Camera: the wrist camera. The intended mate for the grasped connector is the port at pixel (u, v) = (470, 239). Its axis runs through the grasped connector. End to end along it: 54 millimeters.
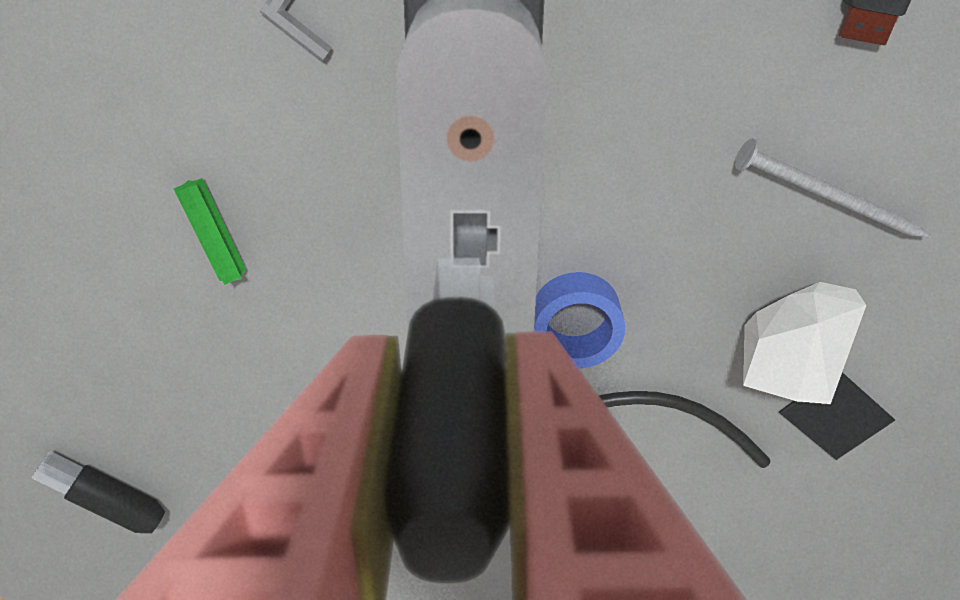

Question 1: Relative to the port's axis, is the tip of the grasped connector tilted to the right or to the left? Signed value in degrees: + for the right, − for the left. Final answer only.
0.0
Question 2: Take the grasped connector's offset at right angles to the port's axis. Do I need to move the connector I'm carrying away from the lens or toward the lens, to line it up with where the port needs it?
I need to move it away from the lens.
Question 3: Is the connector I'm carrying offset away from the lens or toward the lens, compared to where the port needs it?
It's offset toward the lens.
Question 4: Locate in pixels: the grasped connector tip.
(460, 289)
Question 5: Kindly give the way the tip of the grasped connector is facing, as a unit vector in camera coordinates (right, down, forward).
[0.01, -0.51, 0.86]
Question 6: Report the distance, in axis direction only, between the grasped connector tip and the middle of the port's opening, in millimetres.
34.5
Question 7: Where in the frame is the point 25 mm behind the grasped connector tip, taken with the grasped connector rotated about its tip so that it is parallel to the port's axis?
(454, 382)
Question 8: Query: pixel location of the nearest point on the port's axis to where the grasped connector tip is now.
(466, 332)
